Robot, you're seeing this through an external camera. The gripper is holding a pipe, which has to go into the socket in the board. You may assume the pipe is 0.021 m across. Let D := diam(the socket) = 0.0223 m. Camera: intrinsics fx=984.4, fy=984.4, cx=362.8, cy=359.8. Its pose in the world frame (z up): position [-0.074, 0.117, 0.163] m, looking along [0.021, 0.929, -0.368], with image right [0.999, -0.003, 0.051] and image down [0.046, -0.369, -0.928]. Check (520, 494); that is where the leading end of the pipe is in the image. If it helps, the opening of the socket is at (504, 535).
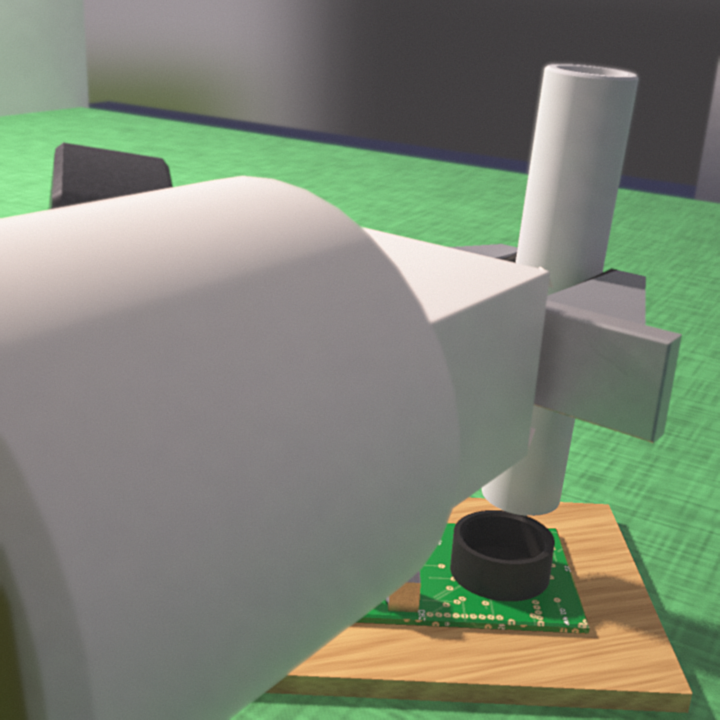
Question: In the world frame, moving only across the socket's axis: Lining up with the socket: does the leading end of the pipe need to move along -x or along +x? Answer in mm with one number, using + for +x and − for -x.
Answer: -4.7

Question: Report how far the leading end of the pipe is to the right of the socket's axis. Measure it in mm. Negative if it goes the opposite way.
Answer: 3.1

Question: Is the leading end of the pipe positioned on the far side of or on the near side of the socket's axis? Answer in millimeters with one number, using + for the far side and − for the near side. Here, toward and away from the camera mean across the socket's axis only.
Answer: 8.2

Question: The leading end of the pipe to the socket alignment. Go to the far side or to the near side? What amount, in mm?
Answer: Near side, 8.2 mm

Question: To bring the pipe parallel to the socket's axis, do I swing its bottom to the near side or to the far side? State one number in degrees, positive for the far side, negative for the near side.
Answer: -1

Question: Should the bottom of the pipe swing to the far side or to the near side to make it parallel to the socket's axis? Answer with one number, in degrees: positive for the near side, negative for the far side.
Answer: 1

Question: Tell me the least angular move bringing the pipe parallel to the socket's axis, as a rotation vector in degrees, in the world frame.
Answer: [-1, -2, 0]

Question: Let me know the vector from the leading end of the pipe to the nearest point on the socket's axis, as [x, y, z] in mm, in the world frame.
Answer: [-4.7, -7.4, 0.0]
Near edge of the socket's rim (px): (501, 557)
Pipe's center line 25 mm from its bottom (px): (534, 411)
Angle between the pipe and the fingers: 90°
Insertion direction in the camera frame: [-0.05, 0.93, 0.37]
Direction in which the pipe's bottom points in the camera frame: [-0.08, 0.92, 0.39]
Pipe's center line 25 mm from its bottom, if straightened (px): (531, 410)
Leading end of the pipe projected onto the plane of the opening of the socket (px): (517, 521)
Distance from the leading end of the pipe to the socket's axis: 8.8 mm
